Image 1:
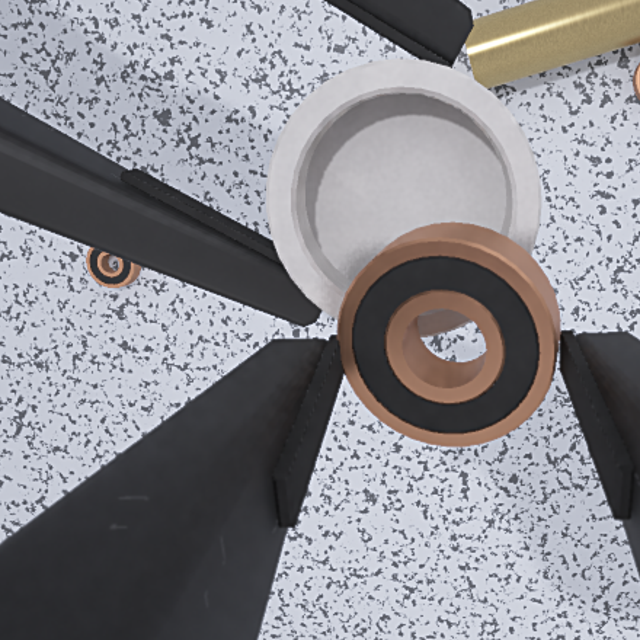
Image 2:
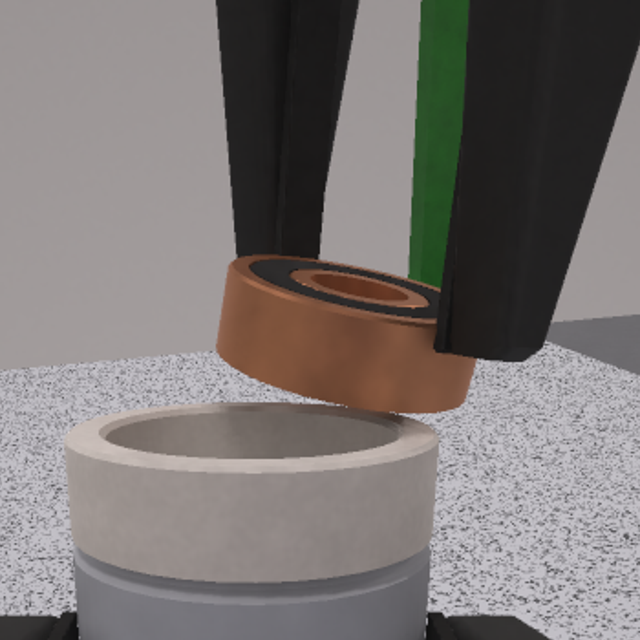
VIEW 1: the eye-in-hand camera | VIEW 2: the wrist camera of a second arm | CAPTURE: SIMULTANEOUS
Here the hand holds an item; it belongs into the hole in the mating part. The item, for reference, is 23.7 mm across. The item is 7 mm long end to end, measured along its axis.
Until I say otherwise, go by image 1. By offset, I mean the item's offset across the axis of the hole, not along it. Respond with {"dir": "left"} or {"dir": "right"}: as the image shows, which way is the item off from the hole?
{"dir": "right"}
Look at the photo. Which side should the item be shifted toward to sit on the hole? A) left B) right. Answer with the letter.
A
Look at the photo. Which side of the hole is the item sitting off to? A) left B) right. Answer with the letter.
B
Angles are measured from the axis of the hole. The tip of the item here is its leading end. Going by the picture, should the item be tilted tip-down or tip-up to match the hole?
tip-down
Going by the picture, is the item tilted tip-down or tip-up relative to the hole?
tip-up
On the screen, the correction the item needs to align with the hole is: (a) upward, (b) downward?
(a) upward
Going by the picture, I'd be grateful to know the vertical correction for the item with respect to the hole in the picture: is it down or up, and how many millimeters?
Up, 12.8 mm
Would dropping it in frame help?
No
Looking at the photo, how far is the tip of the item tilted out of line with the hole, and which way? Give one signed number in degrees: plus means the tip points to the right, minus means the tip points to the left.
12°
